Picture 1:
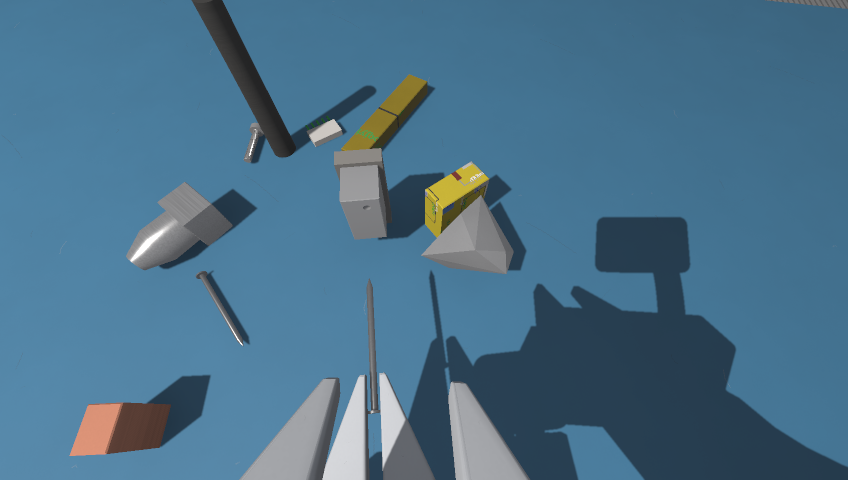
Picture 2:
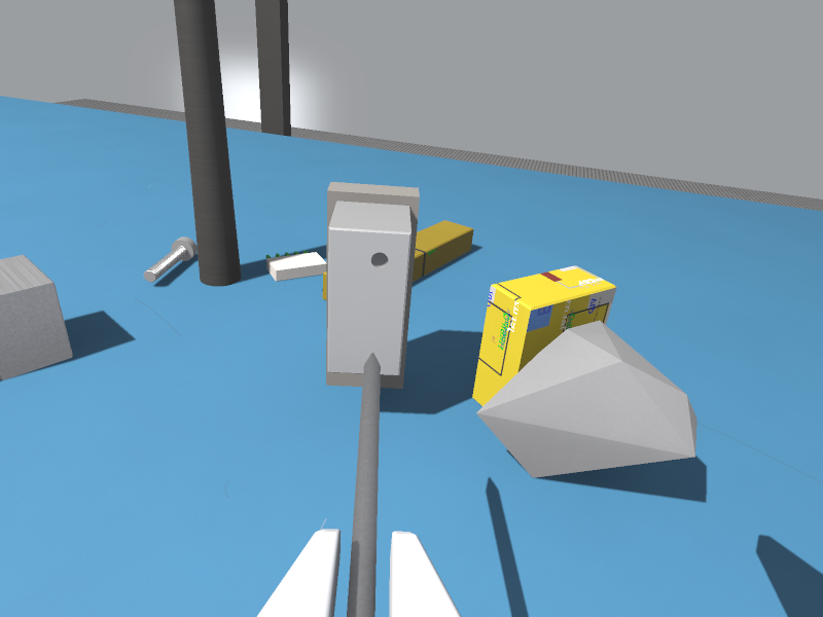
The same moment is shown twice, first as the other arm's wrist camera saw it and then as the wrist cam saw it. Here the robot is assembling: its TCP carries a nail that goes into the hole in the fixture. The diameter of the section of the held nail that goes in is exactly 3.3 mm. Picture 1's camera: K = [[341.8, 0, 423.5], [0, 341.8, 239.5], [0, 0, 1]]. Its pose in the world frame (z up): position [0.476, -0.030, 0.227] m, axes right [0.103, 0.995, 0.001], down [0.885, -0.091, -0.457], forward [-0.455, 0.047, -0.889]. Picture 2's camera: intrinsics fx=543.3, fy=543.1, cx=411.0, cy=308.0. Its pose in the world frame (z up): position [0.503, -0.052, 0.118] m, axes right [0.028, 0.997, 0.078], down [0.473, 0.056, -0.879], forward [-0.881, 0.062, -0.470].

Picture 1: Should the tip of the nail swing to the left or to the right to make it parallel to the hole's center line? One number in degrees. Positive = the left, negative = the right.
-1
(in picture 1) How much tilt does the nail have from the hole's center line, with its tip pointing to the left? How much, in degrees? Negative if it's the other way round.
1
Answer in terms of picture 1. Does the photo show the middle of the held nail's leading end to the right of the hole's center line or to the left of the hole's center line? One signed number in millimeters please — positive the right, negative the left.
0.0
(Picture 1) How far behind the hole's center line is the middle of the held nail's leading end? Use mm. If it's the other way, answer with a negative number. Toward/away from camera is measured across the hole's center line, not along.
2.3
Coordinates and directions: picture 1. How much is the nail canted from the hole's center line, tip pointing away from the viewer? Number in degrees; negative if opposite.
0
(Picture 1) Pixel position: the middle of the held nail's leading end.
(369, 278)
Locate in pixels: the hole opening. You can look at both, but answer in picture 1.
(367, 207)
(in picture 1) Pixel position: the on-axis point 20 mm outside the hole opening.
(367, 238)
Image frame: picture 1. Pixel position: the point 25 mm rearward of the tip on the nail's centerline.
(371, 326)
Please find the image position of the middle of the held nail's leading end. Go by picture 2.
(372, 353)
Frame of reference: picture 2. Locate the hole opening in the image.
(379, 260)
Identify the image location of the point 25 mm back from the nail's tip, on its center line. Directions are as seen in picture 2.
(369, 436)
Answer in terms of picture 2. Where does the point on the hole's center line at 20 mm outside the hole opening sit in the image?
(377, 293)
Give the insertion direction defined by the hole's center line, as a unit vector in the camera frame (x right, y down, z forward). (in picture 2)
[-0.03, -0.47, 0.88]
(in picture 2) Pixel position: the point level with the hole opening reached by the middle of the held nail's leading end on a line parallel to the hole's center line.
(378, 268)
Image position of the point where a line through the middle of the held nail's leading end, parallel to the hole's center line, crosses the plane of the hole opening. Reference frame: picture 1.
(367, 209)
